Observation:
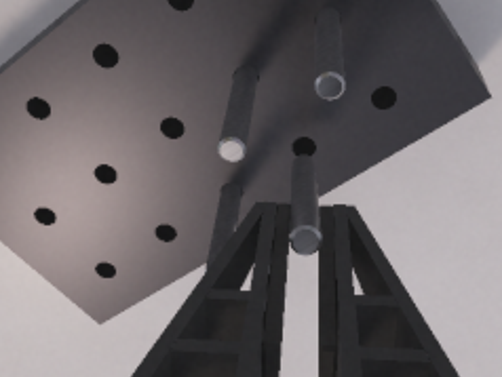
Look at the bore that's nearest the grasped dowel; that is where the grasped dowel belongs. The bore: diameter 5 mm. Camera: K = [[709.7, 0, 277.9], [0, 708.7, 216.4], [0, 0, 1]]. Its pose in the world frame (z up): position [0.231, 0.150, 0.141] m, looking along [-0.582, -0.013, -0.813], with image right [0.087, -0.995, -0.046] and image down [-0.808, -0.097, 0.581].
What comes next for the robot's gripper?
Tilt the grasped dowel's rear end 17 degrees farther from the camera, pivoting on its tip. Move the grasped dowel 1 mm farther from the camera. Then slide it straight in.

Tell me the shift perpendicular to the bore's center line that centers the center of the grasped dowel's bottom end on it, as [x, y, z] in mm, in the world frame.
[-1.1, -0.1, 0.0]

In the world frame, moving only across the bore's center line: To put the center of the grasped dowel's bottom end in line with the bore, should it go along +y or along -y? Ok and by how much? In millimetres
0 mm

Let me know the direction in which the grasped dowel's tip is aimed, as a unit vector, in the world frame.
[-0.29, -0.01, -0.96]

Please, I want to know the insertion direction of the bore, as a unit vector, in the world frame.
[0.00, 0.00, -1.00]

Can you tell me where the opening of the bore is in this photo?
(303, 147)

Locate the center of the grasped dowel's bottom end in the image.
(303, 165)

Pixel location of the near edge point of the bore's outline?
(304, 136)

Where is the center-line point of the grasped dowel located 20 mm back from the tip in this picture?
(304, 195)

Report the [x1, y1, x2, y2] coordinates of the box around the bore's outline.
[291, 136, 316, 158]

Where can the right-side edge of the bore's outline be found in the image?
(316, 147)

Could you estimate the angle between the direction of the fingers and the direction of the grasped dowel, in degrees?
10

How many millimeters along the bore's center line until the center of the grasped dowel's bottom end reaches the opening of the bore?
9 mm

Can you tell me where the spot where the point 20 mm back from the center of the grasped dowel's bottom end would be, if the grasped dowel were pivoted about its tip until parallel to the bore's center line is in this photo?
(301, 226)

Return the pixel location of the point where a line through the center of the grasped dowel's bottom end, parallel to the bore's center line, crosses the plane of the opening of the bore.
(304, 142)

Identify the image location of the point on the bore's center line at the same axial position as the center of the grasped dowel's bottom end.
(303, 170)

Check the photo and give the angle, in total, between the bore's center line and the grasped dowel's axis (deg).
17
